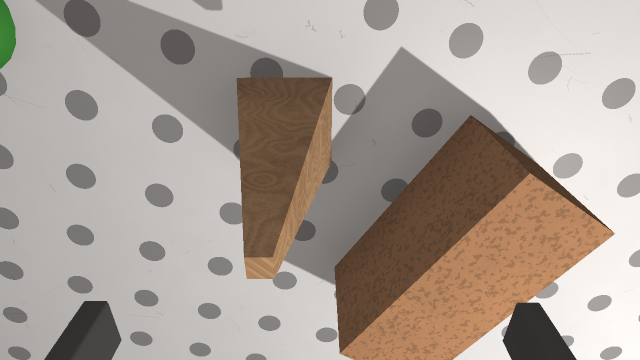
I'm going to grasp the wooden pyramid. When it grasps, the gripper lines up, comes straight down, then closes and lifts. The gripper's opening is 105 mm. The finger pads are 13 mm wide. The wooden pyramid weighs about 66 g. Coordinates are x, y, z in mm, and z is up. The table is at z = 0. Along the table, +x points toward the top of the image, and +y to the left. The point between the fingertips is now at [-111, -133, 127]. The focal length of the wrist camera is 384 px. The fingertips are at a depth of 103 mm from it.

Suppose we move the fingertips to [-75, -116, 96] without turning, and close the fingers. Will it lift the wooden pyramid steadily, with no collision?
No.

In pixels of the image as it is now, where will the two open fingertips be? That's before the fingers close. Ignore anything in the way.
[73, 146] and [434, 150]

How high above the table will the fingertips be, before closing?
96 mm
